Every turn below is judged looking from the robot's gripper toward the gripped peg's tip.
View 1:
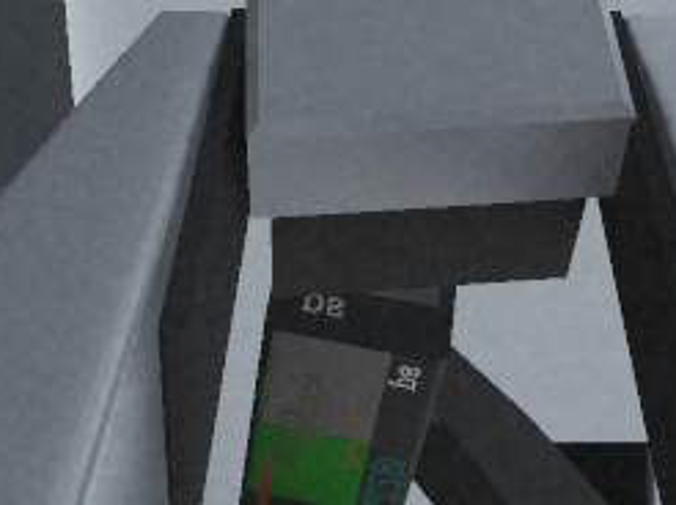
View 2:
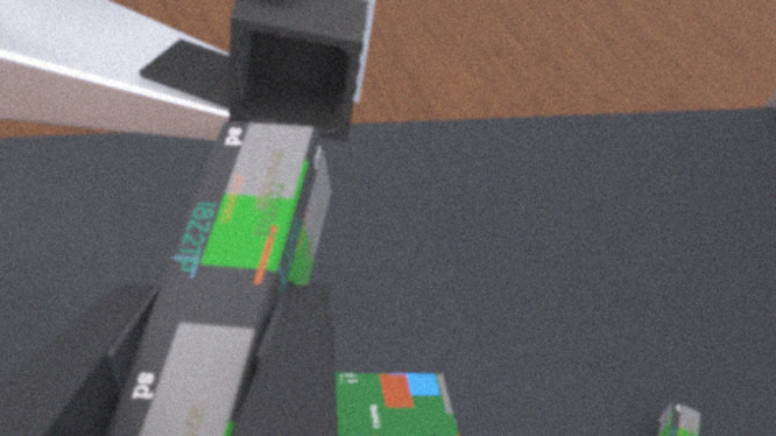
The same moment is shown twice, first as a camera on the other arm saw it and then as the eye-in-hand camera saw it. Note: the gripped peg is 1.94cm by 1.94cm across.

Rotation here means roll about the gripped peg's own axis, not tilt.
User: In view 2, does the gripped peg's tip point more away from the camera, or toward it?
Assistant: away
